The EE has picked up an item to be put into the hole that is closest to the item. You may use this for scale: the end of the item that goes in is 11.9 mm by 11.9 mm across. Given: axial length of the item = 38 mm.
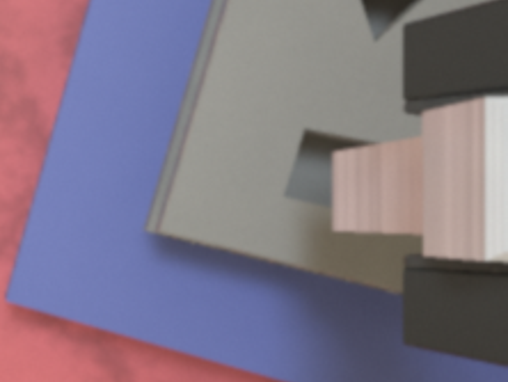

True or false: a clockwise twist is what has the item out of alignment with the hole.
False
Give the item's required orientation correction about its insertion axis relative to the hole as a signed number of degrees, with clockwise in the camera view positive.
15.0°
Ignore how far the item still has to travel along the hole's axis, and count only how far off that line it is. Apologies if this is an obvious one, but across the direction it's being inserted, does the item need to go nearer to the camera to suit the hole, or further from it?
further
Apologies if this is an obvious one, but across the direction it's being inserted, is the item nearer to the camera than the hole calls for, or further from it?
nearer
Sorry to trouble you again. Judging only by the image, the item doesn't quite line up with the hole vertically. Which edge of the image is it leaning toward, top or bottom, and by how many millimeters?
Bottom, 3.9 mm
